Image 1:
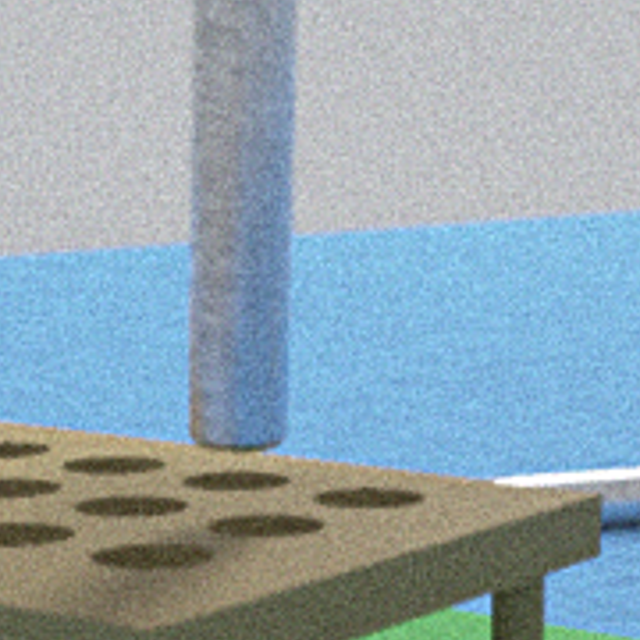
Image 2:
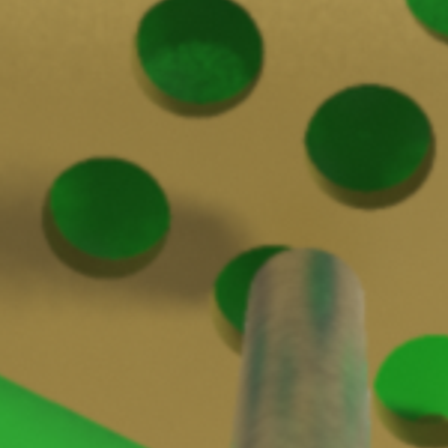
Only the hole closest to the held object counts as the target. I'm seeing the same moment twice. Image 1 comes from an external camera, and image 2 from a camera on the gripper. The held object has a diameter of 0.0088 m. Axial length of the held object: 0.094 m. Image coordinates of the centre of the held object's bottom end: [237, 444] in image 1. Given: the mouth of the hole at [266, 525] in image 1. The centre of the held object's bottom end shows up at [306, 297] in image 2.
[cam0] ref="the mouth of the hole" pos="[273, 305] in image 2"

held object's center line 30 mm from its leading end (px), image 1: [243, 96]
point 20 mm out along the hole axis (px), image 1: [264, 295]
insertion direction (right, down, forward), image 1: [0.01, 0.98, 0.20]
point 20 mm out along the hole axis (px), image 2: [271, 392]
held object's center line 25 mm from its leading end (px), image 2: [301, 426]
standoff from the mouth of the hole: 6.6 mm
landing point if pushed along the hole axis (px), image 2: [305, 273]
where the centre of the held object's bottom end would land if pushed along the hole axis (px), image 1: [238, 519]
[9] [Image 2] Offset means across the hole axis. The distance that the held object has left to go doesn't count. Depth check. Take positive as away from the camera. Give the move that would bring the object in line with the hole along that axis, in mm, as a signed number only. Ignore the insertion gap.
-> +2.8
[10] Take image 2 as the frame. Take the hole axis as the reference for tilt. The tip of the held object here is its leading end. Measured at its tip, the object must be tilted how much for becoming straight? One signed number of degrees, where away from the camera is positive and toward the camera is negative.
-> +2°
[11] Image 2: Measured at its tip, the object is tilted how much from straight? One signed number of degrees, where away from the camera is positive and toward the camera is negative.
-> -2°
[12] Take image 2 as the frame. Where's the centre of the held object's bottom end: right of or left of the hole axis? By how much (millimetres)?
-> right, 2.6 mm
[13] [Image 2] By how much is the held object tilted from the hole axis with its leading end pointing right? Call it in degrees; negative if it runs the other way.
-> +1
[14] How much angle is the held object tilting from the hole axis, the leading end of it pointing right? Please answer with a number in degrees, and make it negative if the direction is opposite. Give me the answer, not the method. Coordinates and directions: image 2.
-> +1
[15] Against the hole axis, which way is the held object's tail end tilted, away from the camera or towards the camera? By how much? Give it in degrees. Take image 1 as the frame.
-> towards, 1°
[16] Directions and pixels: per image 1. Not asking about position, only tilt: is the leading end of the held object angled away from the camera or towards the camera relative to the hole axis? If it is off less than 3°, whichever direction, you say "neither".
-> neither
